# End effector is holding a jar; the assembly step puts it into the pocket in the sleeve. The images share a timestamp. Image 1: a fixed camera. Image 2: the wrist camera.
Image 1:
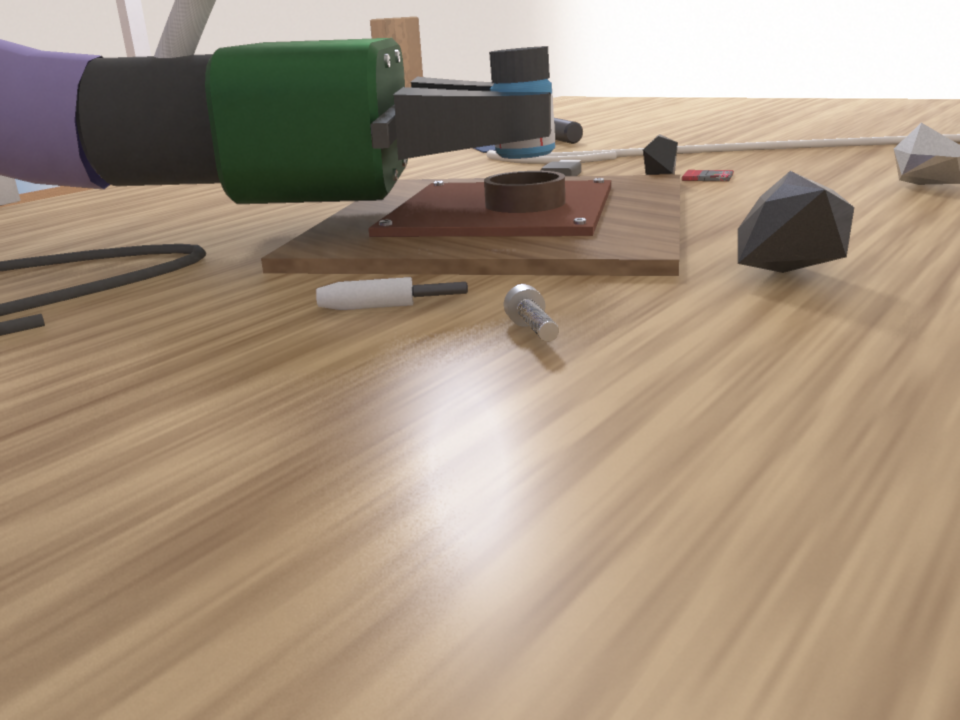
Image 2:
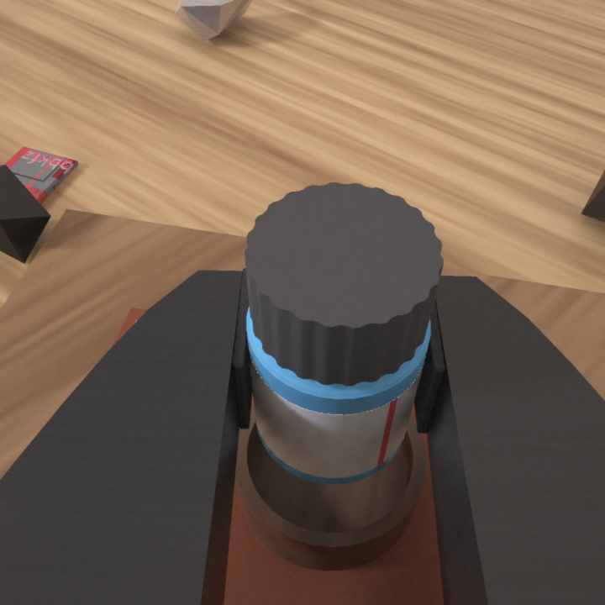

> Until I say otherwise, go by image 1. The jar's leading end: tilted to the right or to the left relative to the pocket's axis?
right

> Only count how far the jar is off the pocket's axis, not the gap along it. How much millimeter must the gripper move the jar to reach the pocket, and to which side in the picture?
1 mm to the left

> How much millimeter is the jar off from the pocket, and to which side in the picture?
1 mm to the right
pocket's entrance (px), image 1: [524, 177]
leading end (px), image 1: [525, 154]
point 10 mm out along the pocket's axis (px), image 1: [523, 153]
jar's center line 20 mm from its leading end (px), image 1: [522, 104]
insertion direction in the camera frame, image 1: [0.06, 0.93, 0.37]
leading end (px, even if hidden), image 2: [330, 418]
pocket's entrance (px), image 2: [329, 451]
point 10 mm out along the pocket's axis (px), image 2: [332, 422]
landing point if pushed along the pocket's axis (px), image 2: [328, 446]
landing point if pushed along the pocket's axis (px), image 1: [526, 177]
